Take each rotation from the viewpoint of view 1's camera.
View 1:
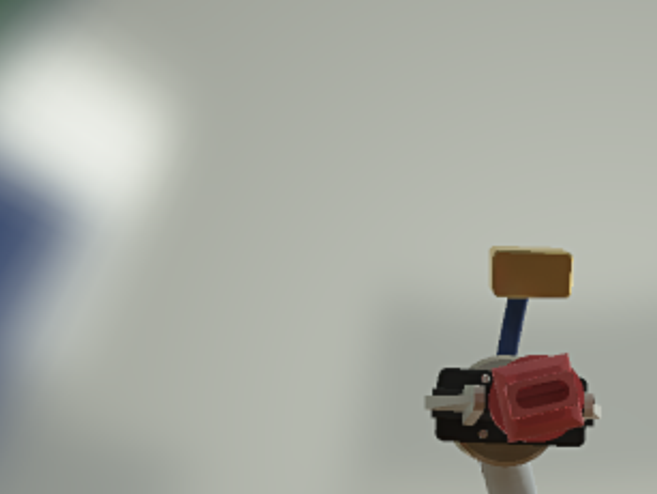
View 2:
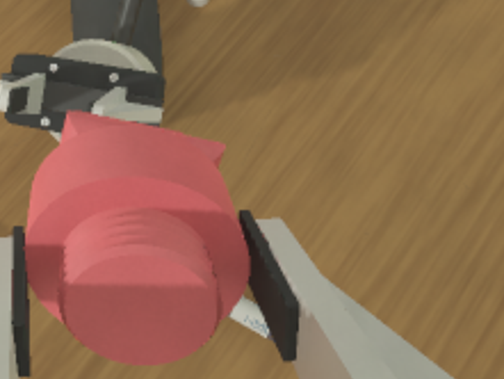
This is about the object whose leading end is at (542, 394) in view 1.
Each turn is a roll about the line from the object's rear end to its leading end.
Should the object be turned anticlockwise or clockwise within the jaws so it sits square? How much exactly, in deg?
clockwise, 16°
